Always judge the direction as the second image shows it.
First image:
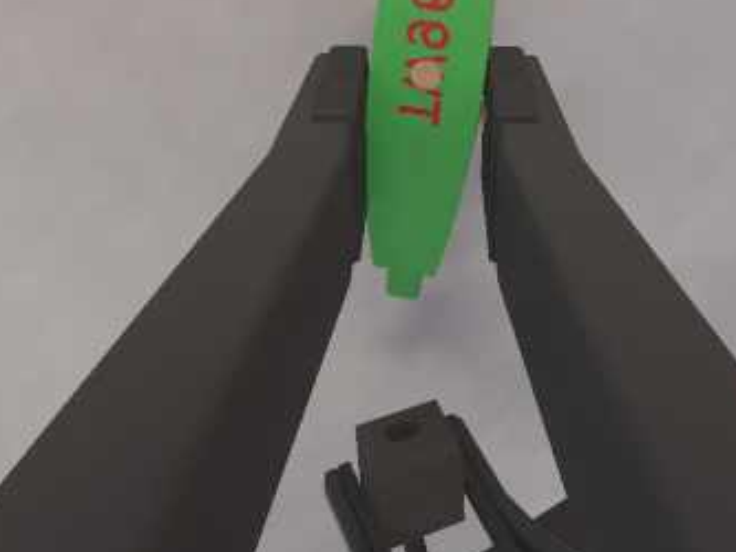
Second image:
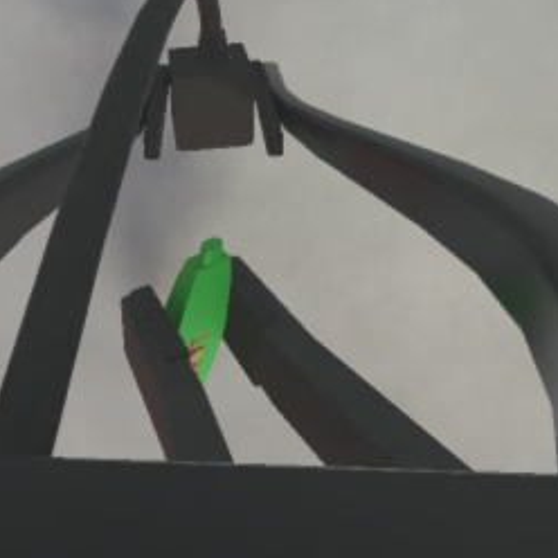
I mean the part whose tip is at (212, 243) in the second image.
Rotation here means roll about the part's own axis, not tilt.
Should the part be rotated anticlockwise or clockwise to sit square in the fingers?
Clockwise
